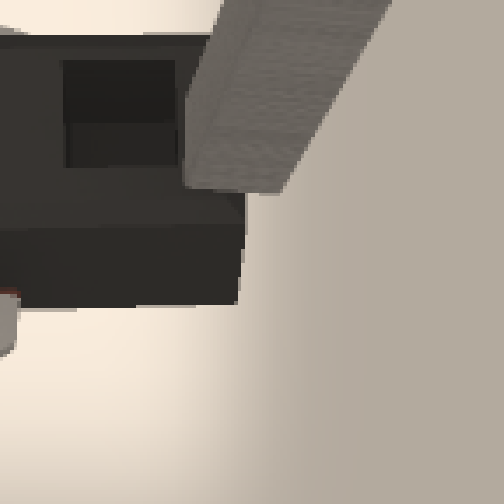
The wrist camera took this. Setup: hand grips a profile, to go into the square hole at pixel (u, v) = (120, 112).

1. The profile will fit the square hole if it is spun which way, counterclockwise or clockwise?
counterclockwise
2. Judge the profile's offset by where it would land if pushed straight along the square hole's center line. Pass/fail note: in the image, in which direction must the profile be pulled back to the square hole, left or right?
Left
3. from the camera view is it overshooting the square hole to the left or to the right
to the right
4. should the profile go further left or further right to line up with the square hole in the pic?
further left
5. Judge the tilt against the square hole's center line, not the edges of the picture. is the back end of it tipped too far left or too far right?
right
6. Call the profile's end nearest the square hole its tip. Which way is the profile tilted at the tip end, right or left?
Left
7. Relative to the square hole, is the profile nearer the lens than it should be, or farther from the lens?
Nearer
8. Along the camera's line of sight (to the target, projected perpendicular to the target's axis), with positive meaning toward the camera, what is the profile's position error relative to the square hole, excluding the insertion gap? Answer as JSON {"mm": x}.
{"mm": 3.9}
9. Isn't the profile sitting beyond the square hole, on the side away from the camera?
No
